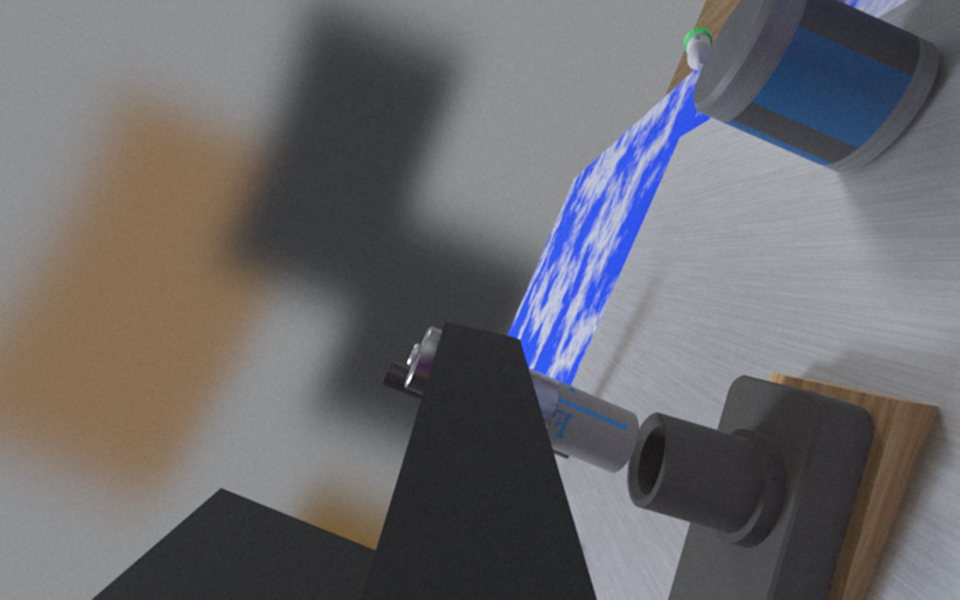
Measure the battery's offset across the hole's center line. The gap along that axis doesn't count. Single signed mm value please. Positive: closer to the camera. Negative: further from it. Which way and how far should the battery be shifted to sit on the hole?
-3.3
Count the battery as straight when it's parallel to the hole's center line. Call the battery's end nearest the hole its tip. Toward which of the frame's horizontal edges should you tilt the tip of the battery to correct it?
Toward the top edge
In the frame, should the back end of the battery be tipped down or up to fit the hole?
down
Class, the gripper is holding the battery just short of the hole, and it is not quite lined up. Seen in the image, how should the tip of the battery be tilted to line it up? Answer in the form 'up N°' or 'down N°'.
up 6°
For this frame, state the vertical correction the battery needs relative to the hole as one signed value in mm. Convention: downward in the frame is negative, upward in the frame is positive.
-1.9 mm
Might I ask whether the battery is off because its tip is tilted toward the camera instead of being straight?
No
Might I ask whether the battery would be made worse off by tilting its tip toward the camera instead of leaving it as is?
No
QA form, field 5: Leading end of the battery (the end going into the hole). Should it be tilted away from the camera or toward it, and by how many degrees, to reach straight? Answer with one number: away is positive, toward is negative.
-5°
